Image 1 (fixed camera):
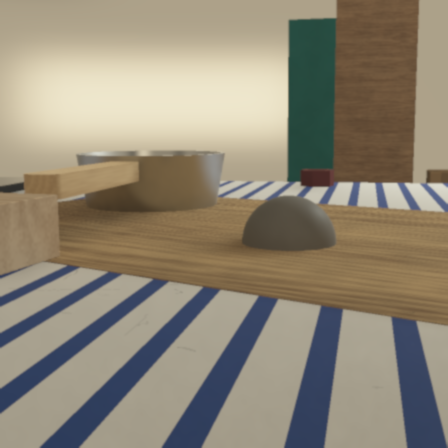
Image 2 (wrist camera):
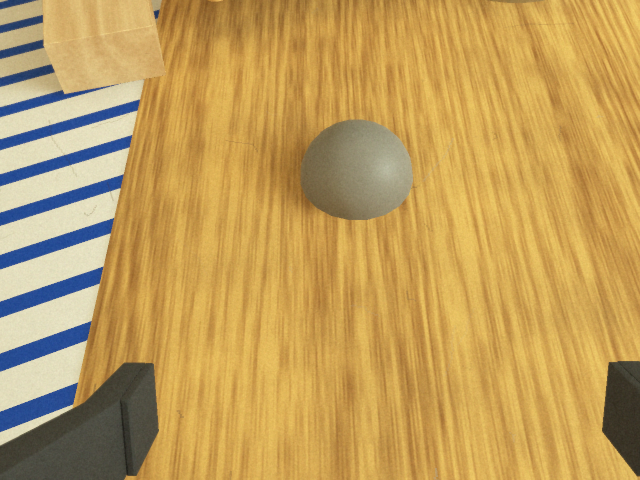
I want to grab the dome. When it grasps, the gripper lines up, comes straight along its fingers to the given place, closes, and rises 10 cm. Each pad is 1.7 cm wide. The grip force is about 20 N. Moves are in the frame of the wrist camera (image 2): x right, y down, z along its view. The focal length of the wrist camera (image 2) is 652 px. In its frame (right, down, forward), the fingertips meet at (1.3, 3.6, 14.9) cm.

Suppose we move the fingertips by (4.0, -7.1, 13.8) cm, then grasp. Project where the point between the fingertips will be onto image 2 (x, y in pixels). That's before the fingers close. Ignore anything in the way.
(442, 160)

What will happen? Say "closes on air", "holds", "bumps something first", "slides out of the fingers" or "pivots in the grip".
bumps something first

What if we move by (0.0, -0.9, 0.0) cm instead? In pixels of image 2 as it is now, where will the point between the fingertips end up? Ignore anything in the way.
(378, 355)

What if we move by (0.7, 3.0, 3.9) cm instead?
(389, 467)

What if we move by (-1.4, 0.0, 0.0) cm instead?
(316, 396)

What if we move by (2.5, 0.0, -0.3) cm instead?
(491, 400)
